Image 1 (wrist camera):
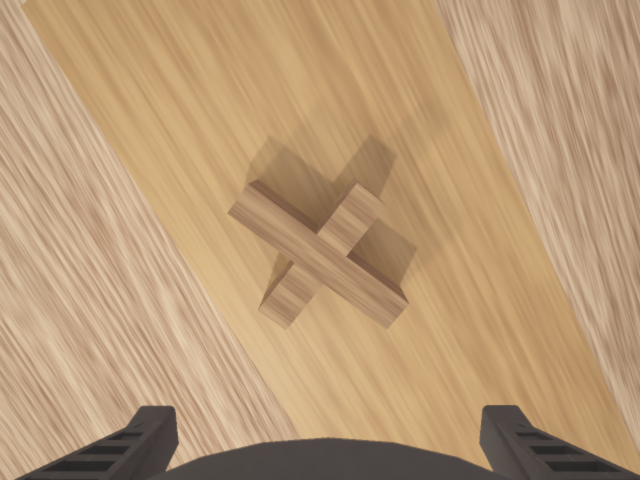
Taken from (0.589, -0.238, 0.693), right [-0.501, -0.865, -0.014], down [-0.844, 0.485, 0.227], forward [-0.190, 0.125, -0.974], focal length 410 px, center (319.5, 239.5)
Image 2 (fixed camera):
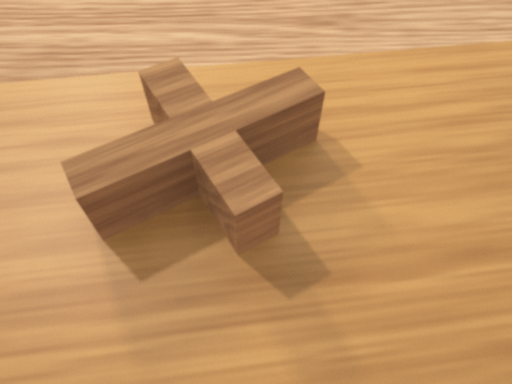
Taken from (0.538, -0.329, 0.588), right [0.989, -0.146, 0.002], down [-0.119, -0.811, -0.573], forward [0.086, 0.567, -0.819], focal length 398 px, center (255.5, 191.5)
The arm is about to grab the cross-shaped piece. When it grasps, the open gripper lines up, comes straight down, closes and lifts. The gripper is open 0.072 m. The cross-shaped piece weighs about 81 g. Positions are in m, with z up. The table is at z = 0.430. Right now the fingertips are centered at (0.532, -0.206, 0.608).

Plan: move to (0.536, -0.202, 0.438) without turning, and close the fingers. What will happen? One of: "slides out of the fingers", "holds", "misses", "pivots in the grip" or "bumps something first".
holds

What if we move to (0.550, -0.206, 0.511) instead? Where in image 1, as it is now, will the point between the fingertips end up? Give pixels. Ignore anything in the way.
(307, 255)

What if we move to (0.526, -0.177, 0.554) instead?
(266, 375)

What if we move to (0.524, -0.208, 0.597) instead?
(346, 419)

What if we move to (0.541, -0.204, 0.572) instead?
(306, 333)

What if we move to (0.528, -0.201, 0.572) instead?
(318, 368)
